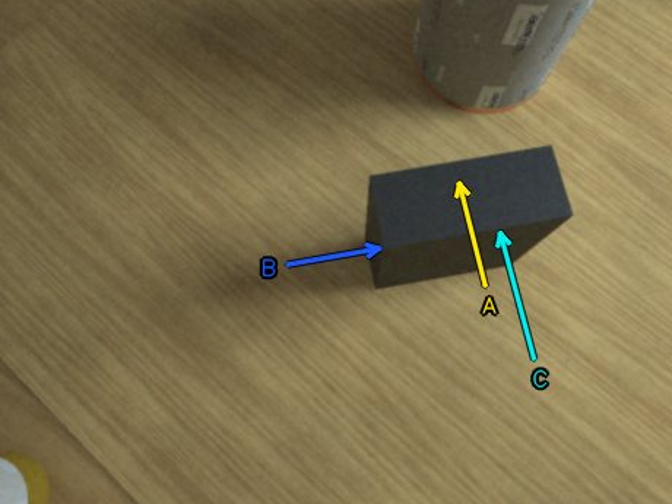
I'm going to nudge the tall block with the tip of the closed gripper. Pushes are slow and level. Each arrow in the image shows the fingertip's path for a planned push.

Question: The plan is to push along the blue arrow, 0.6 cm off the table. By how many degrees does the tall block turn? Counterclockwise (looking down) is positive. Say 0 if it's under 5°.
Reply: 0
